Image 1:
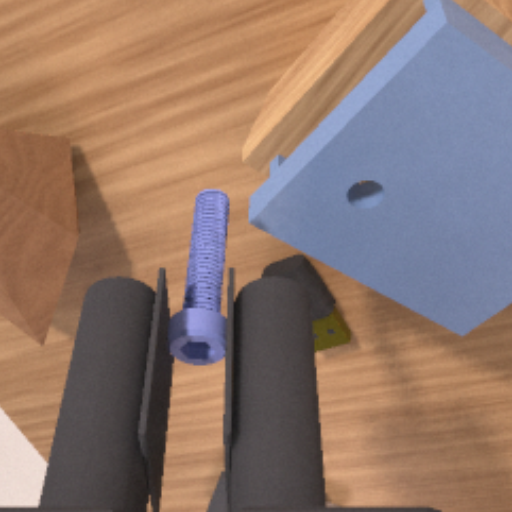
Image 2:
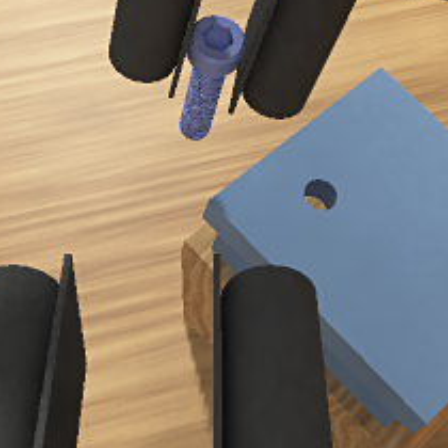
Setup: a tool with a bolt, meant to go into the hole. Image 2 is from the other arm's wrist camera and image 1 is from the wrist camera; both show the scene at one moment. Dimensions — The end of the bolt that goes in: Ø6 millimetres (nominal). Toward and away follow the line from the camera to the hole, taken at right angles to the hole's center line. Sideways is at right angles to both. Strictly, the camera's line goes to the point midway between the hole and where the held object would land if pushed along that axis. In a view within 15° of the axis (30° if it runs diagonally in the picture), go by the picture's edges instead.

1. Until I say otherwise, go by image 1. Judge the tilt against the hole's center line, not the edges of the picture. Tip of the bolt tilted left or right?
Right
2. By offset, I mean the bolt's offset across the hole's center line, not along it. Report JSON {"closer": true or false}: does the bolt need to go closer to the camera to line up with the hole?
{"closer": false}
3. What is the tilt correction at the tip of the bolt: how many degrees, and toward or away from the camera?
4° away from the camera
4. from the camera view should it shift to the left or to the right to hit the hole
to the right
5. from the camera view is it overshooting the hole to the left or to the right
to the left
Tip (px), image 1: [212, 199]
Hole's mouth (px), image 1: [365, 194]
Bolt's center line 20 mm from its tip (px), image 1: [203, 292]
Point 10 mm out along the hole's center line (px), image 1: [370, 233]
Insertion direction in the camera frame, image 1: [0.01, -0.71, 0.70]
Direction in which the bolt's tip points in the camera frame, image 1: [0.04, -0.76, 0.64]
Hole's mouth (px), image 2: [320, 194]
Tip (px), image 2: [194, 127]
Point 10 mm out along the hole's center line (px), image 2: [335, 169]
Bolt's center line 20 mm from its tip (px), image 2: [208, 72]
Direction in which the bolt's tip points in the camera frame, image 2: [-0.14, 0.36, 0.92]
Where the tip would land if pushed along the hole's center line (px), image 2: [189, 143]
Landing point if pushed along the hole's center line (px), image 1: [214, 177]
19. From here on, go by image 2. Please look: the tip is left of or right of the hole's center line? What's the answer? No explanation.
Left
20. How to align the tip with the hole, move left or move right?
Right
